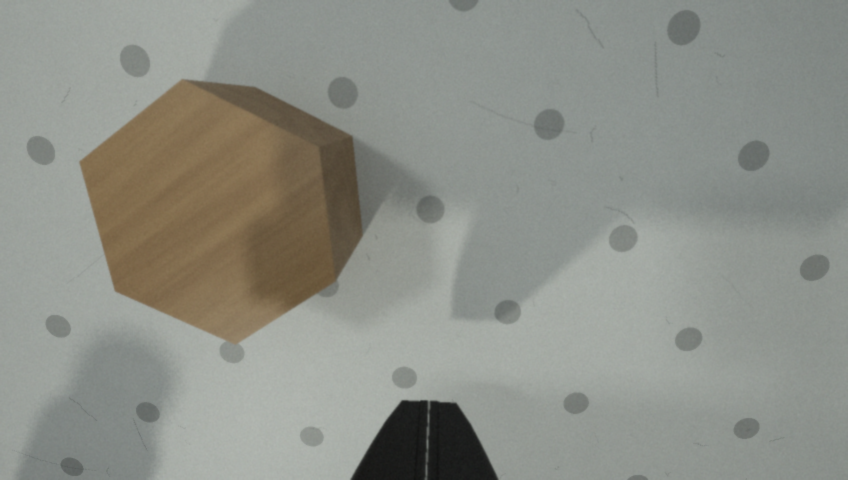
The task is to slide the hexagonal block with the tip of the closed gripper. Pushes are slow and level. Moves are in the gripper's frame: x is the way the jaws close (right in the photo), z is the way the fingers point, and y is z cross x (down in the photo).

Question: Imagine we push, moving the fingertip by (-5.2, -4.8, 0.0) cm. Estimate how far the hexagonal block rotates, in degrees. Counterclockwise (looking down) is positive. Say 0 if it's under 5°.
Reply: -37
